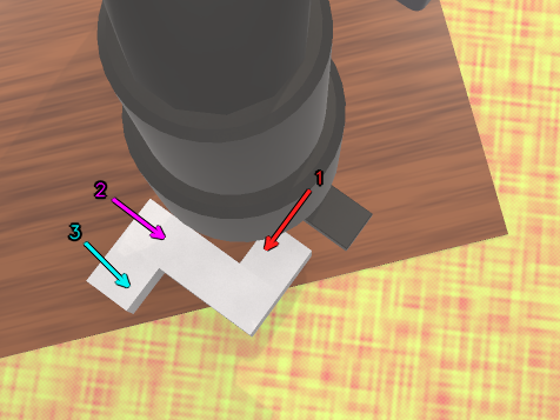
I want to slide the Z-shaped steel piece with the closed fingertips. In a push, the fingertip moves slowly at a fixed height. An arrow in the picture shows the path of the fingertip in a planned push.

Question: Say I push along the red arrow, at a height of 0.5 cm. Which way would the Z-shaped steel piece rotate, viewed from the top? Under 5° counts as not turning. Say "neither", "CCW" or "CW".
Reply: CW
